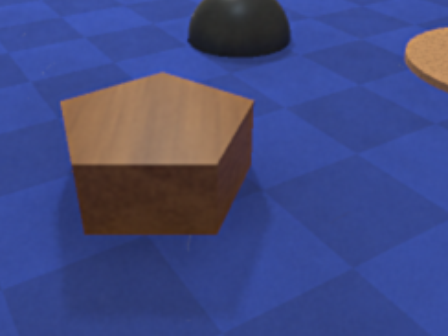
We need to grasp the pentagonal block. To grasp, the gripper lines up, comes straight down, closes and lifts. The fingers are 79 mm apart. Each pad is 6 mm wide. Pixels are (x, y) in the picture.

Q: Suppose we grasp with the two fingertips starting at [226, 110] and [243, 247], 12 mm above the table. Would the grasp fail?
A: Yes.
